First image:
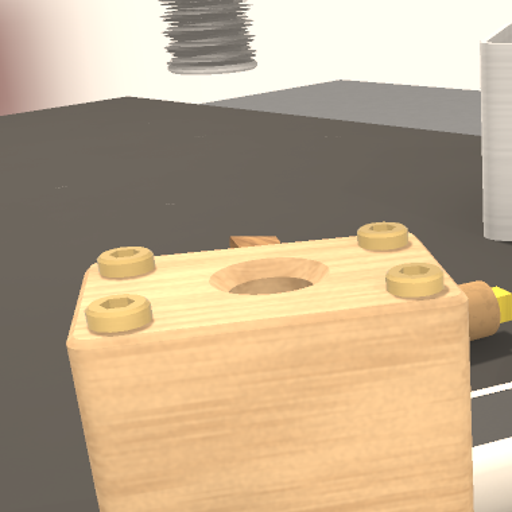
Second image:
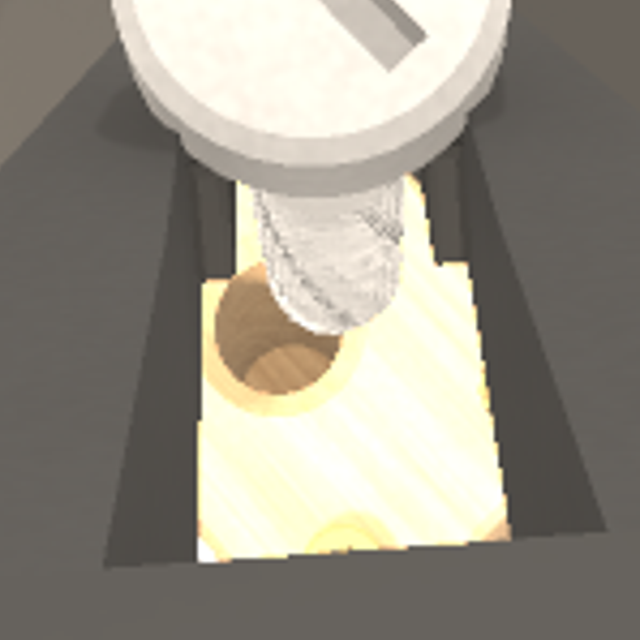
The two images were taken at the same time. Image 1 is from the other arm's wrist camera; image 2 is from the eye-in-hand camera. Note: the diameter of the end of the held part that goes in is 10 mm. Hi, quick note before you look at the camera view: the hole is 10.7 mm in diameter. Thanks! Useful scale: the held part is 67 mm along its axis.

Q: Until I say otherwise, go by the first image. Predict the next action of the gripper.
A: Move the held part 3.7 mm right and 3.4 mm to the far side. Then push it straight in.
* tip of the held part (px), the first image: [213, 69]
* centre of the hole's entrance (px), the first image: [269, 275]
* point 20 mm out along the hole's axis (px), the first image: [251, 109]
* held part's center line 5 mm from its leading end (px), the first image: [207, 21]
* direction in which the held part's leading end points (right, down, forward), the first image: [0.03, 0.92, 0.40]
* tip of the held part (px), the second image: [333, 263]
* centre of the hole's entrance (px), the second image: [277, 321]
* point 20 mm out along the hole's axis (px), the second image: [267, 270]
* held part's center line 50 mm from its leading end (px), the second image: [318, 60]
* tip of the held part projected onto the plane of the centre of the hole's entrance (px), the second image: [338, 328]
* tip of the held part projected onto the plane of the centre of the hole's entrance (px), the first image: [240, 286]
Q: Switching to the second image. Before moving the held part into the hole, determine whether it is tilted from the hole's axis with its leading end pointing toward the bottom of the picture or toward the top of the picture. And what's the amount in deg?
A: 0 deg
